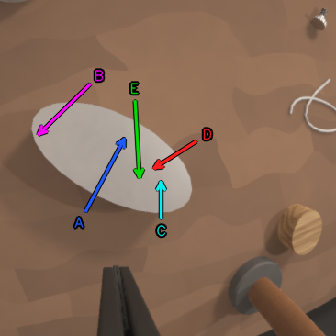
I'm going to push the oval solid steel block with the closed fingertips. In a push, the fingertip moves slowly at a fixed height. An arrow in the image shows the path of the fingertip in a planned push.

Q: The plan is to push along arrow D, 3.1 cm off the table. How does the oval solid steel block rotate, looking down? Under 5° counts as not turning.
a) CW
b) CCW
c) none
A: a
